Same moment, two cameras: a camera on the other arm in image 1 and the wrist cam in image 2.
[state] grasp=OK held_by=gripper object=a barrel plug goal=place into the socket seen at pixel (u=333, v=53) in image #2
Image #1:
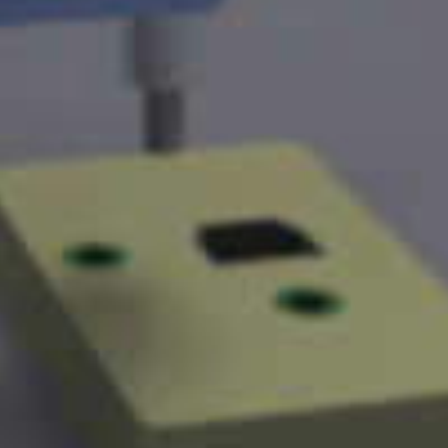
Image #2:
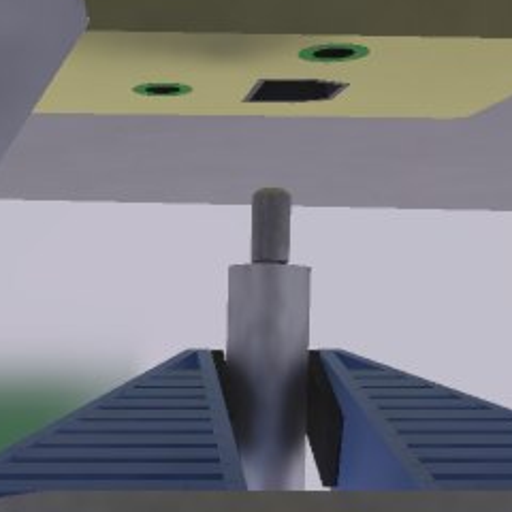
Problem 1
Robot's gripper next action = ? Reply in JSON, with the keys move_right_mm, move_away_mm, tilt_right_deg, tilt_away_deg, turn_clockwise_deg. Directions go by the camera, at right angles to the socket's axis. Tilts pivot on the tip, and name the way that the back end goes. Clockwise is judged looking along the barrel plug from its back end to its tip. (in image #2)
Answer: {"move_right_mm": 8.3, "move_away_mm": -5.1, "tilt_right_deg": 1, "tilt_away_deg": 3, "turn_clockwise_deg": 0}
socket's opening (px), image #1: (95, 256)
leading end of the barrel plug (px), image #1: (162, 151)
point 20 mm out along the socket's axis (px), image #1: (100, 121)
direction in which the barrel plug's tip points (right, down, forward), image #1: [0.04, 0.83, 0.55]
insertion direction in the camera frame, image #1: [0.00, 0.85, 0.52]
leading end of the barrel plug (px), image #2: (271, 190)
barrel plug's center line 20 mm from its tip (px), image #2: (267, 330)
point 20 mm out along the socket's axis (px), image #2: (331, 202)
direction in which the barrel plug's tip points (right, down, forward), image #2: [0.03, -1.00, 0.00]
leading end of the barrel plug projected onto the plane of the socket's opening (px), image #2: (272, 64)
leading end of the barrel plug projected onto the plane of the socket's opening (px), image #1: (156, 271)
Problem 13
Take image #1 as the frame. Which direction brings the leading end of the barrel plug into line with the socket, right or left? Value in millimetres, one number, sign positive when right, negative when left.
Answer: -8.6
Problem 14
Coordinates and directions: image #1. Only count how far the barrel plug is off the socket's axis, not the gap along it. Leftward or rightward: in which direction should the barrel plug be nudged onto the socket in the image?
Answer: Leftward
